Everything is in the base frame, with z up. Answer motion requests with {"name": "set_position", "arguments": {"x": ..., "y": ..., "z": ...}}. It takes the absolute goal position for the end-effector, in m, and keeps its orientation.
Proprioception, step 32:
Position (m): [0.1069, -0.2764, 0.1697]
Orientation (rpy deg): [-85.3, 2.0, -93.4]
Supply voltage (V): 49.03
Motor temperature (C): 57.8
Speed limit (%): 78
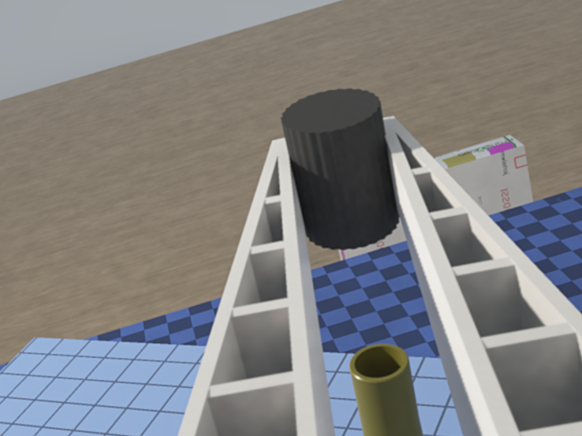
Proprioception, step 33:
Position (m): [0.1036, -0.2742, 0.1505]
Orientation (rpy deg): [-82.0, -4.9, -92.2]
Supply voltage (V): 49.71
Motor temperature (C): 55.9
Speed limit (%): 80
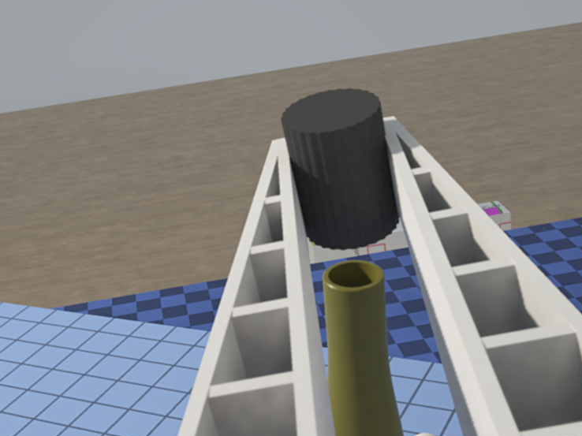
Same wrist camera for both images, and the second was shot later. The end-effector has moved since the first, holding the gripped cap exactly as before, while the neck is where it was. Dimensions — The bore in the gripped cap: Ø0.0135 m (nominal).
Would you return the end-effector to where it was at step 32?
{"name": "set_position", "arguments": {"x": 0.1069, "y": -0.2764, "z": 0.1697}}
